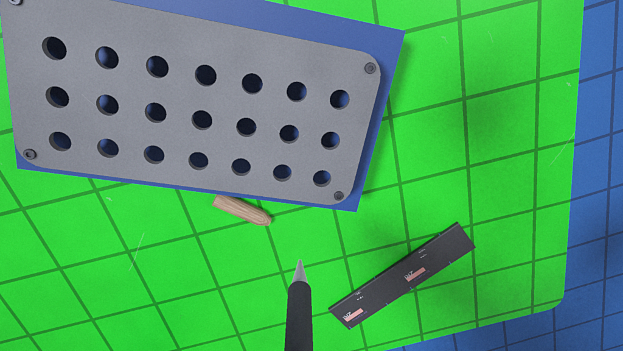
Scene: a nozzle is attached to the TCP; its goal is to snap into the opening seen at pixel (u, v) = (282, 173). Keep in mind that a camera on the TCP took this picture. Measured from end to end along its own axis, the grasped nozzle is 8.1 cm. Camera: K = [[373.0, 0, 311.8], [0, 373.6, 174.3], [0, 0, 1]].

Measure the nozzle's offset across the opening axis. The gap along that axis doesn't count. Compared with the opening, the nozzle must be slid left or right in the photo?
Left
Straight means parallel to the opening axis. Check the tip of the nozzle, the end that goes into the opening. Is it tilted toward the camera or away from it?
Away from it
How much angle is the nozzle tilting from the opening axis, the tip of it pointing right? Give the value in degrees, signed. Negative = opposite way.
4
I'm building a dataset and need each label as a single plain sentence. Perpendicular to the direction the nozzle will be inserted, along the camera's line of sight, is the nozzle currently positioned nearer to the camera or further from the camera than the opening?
It is positioned further from the camera.
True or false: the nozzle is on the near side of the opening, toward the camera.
False
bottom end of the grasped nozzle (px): (300,260)
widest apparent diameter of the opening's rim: 19 px
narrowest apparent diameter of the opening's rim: 17 px
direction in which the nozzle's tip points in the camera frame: [-0.02, -0.33, 0.95]
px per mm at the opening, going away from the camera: 2.1
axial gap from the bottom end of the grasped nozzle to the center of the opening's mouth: 31.1 mm
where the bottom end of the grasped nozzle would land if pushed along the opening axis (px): (295,220)
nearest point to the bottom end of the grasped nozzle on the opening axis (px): (284,206)
